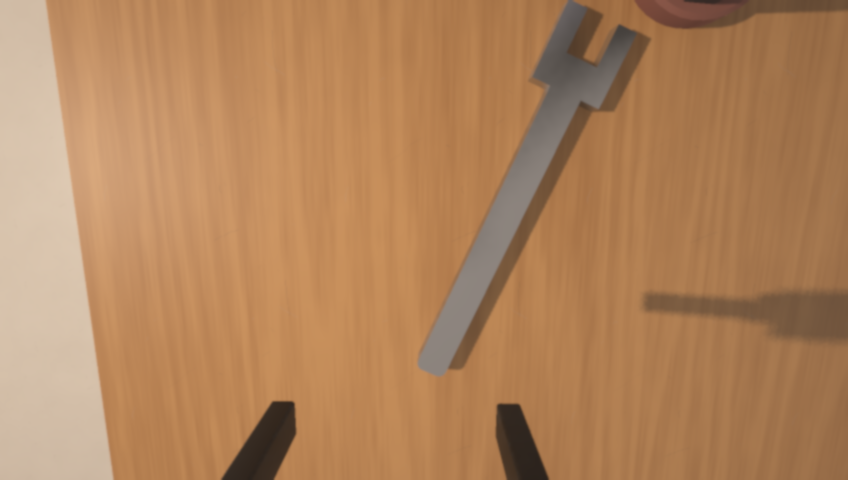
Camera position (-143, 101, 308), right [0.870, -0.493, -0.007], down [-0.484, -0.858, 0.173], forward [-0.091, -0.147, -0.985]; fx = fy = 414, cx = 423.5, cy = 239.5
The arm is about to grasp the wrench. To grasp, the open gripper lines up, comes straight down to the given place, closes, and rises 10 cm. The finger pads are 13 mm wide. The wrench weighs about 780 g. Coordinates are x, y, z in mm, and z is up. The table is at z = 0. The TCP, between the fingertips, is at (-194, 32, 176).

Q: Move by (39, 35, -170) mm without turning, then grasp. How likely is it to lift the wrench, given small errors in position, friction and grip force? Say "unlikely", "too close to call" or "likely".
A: unlikely
